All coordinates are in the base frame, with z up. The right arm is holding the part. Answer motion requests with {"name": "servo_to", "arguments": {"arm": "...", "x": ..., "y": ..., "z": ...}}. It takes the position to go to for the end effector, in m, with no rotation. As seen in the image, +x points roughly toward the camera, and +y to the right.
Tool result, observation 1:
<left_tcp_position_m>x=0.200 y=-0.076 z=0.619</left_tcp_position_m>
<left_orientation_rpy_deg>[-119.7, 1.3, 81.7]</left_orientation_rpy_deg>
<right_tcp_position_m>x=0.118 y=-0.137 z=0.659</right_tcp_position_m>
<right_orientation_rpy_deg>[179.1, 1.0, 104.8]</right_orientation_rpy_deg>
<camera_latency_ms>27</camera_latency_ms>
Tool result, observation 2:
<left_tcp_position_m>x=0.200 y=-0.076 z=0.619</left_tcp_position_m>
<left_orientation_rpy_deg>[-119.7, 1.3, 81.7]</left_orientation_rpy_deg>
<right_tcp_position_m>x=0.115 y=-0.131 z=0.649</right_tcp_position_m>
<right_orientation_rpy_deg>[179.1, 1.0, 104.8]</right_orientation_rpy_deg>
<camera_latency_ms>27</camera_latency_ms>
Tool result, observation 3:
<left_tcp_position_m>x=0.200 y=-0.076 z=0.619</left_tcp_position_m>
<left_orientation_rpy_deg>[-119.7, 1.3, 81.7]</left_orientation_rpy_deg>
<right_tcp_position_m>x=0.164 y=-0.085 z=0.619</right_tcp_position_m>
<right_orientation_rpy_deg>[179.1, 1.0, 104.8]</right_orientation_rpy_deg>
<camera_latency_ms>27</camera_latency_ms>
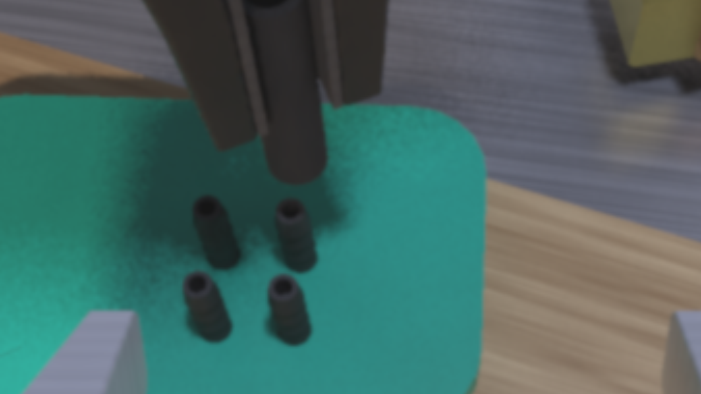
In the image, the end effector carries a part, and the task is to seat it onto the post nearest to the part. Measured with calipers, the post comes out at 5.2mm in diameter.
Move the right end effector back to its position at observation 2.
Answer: {"name": "servo_to", "arguments": {"arm": "right", "x": 0.115, "y": -0.131, "z": 0.649}}
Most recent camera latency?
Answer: 27 ms
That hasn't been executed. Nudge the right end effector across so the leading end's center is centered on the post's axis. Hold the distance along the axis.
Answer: {"name": "servo_to", "arguments": {"arm": "right", "x": 0.166, "y": -0.087, "z": 0.619}}
